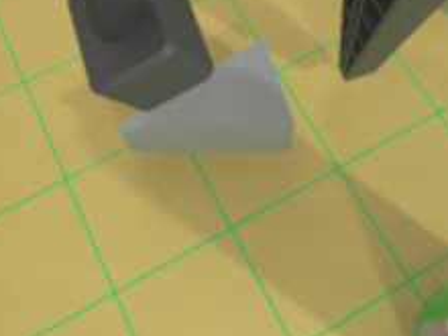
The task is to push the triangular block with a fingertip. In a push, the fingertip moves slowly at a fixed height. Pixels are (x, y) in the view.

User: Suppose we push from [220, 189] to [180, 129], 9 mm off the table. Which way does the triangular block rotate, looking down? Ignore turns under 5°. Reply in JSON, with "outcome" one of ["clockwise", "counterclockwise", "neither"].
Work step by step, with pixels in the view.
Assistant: In the view, it goes mostly up.
The center of mass is at [227, 110]. Projected to the push's height, it's at [228, 117].
The push's line passes left of the center of mass.
Pushing up, left of the center of mass, turns it clockwise.
Answer: {"outcome": "clockwise"}
